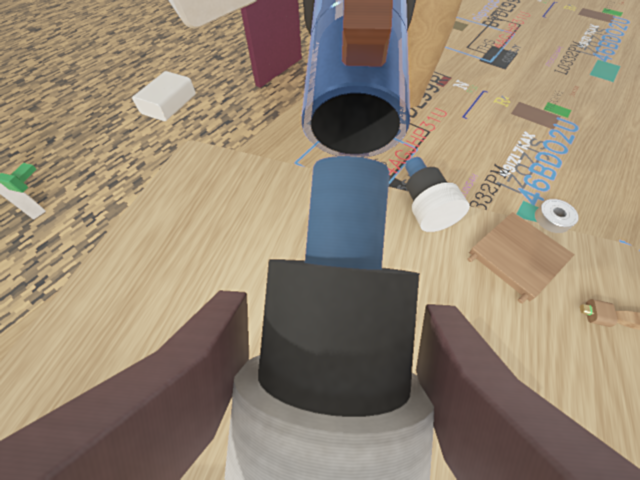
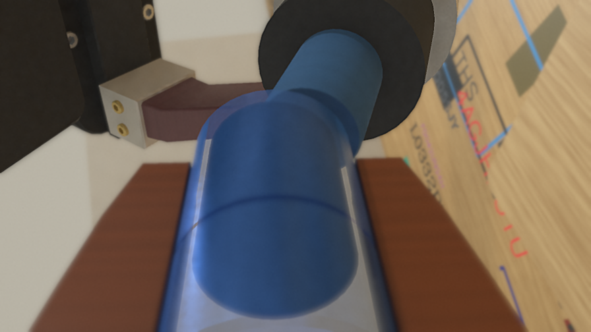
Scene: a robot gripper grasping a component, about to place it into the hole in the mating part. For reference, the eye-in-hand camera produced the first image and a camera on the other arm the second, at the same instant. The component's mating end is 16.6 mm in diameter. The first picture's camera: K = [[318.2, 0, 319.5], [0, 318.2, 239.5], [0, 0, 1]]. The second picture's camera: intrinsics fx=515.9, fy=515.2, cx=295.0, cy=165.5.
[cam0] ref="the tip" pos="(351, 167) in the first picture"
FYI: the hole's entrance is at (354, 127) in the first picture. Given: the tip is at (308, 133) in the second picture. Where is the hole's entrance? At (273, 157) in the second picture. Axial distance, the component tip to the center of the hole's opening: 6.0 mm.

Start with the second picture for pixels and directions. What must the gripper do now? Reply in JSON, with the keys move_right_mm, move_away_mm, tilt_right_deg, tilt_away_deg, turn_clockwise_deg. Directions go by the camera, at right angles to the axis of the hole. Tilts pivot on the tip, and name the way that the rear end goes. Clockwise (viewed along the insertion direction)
{"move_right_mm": -5.6, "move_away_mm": -0.2, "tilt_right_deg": -19, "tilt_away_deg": 1, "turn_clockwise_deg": 0}
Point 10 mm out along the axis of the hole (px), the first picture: (352, 168)
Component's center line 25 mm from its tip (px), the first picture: (341, 282)
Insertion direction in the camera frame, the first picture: [0.07, -0.93, 0.35]
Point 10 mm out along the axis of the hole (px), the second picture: (272, 121)
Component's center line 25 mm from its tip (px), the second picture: (342, 63)
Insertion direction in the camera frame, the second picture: [0.05, 0.59, -0.81]
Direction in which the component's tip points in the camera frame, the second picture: [-0.27, 0.59, -0.76]
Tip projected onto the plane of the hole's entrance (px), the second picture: (311, 155)
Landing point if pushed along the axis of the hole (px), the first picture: (352, 144)
